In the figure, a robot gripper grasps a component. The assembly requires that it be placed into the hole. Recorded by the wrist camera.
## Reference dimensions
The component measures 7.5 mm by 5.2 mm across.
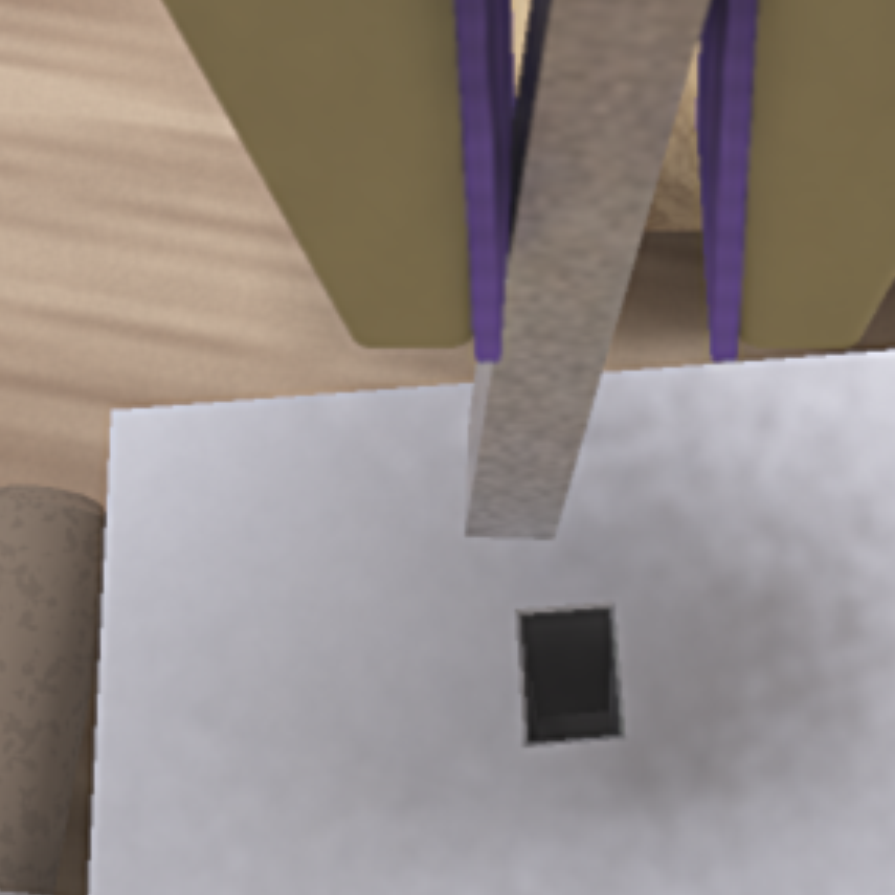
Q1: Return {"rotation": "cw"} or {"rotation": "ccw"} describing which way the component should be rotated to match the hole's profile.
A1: {"rotation": "ccw"}
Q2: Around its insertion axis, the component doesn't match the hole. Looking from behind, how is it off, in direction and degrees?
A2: Clockwise by 5°
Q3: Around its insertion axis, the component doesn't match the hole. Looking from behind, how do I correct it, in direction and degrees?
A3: Counter-clockwise by 5°
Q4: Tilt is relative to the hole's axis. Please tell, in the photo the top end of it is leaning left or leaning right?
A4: right
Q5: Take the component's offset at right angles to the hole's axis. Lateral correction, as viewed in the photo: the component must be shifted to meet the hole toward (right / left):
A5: Right
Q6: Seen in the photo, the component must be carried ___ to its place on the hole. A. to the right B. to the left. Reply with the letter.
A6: A
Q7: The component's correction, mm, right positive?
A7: 3.2 mm
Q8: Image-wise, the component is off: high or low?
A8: High
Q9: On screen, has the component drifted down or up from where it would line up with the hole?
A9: Up
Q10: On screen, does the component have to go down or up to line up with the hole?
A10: Down
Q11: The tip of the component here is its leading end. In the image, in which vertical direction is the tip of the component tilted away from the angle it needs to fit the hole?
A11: Down
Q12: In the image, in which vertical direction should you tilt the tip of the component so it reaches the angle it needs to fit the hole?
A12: Up
